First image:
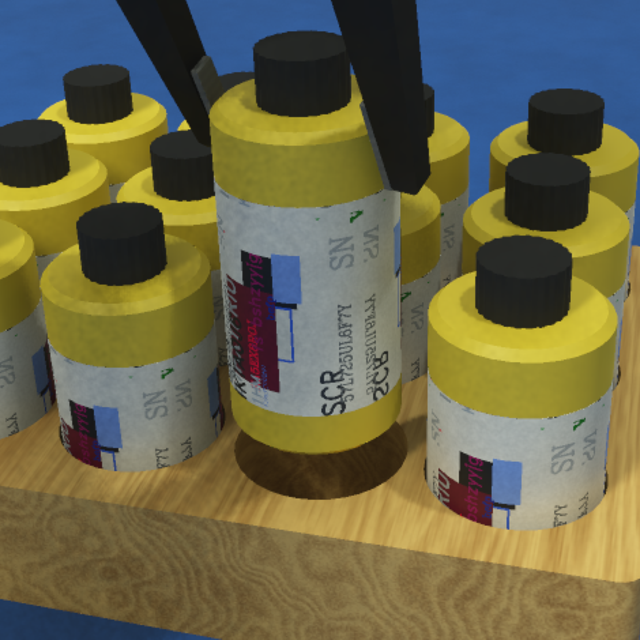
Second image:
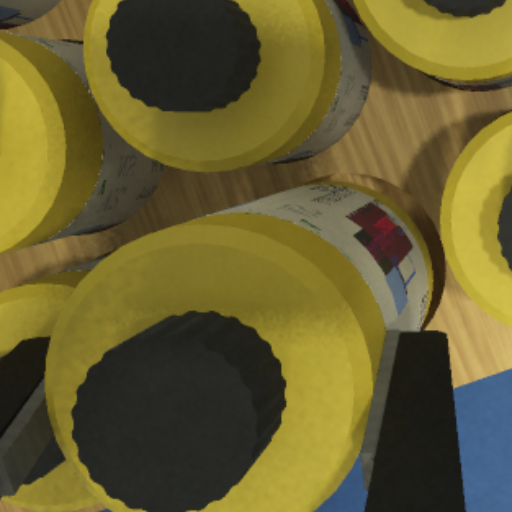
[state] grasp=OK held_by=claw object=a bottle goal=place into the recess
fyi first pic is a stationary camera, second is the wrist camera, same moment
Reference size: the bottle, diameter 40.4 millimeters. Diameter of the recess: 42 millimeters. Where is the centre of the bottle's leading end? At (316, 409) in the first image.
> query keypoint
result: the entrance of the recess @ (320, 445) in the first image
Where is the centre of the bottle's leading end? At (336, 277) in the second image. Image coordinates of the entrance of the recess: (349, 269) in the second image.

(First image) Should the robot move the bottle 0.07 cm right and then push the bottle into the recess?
Yes. It's already straight, so go ahead.
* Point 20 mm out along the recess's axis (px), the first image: (318, 375)
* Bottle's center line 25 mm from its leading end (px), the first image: (312, 318)
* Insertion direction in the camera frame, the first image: [0.05, 0.89, 0.45]
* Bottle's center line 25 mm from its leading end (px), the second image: (307, 302)
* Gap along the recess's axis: 1.03 cm
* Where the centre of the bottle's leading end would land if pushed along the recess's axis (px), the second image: (345, 269)
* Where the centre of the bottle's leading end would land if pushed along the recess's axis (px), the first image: (318, 444)
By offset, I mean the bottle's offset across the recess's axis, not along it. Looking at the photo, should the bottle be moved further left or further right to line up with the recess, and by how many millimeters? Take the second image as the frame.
Further right, 0.8 mm
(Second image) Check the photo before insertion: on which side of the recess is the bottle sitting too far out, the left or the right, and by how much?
The left, 0.8 mm
